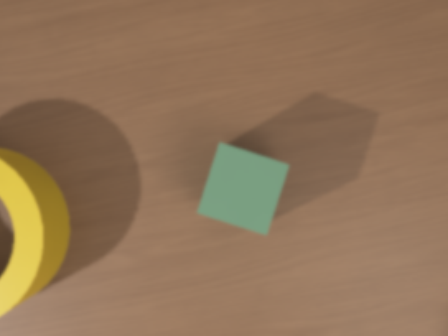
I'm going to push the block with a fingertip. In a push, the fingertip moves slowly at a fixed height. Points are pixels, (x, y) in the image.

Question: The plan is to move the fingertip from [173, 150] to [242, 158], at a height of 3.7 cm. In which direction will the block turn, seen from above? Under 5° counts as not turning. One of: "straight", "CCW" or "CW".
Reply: CW
